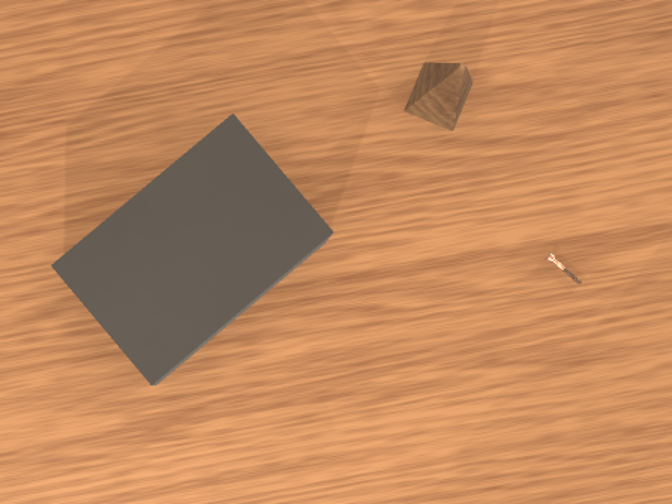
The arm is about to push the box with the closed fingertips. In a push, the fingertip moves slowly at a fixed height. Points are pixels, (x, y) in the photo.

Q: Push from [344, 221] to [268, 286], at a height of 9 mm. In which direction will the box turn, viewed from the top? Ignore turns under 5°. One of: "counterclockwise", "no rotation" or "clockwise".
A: clockwise
